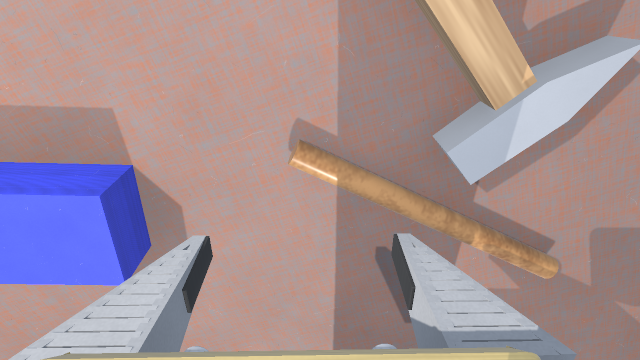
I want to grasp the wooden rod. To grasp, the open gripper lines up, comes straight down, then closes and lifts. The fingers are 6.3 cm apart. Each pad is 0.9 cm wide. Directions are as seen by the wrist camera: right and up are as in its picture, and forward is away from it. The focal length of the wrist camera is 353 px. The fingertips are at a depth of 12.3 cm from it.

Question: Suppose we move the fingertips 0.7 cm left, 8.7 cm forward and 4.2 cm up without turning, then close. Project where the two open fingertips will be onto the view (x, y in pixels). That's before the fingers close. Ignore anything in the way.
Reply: [245, 148] and [351, 147]

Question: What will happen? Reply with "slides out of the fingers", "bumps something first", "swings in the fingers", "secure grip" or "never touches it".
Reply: slides out of the fingers
